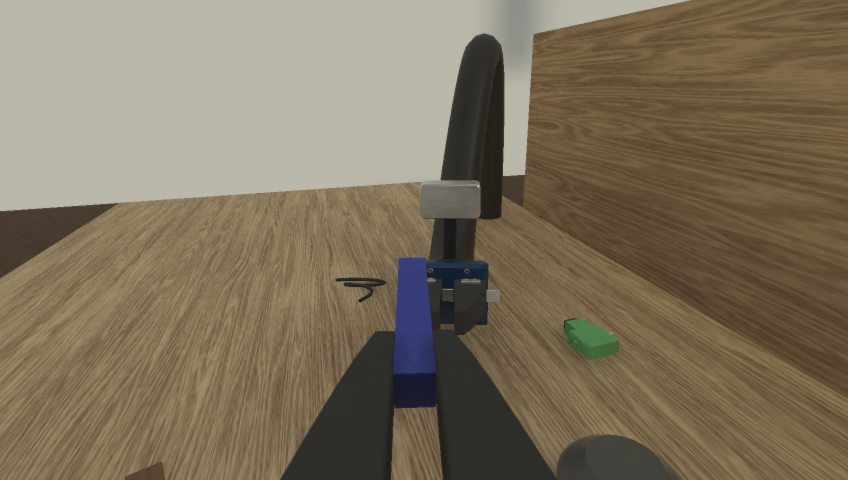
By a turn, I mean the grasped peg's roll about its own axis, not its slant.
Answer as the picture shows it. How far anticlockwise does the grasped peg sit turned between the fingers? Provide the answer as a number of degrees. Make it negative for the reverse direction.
0.0
